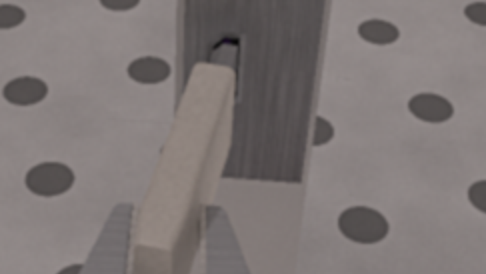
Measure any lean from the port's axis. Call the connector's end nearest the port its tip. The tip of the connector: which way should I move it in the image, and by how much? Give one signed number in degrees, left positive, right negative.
9°

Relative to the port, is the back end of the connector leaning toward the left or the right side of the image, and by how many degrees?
Toward the left side, 9 degrees
